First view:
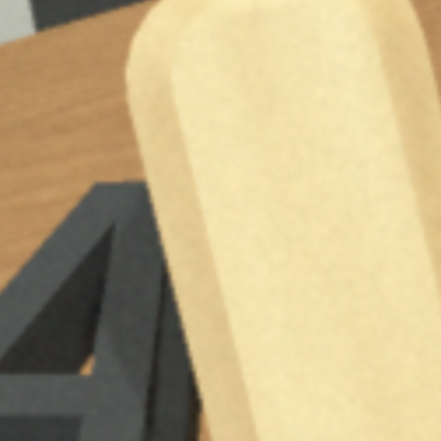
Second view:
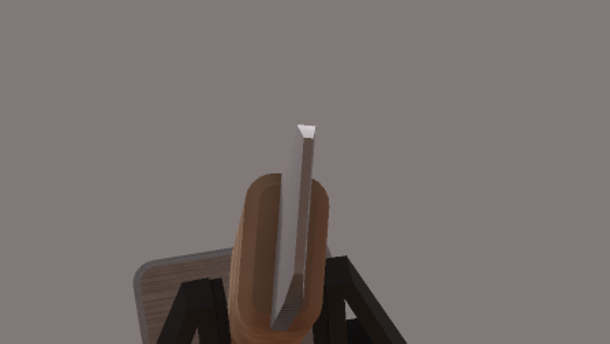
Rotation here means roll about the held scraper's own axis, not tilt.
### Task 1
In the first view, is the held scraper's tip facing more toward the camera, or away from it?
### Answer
Away
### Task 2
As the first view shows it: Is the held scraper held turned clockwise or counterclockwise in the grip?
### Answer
Counterclockwise
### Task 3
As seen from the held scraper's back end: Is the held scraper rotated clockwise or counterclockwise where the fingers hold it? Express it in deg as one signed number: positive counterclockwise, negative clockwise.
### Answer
14
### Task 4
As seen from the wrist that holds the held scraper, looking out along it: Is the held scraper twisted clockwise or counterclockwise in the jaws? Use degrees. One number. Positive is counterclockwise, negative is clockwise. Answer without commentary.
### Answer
14
